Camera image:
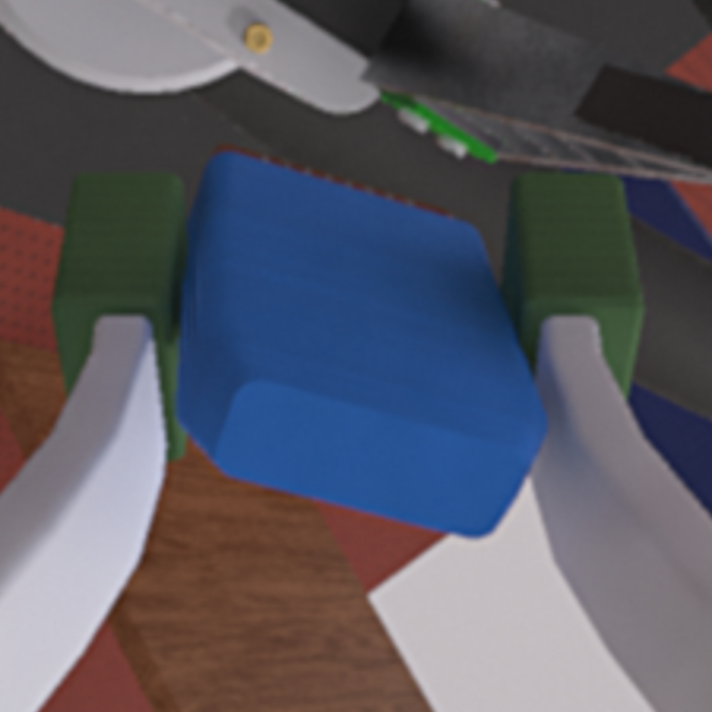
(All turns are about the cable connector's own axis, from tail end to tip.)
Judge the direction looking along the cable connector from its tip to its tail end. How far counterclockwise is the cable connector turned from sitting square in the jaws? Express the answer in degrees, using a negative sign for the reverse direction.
19

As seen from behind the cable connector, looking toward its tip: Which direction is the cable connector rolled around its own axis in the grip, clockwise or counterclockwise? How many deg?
clockwise, 19°

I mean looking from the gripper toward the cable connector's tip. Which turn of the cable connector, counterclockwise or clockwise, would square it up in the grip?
counterclockwise
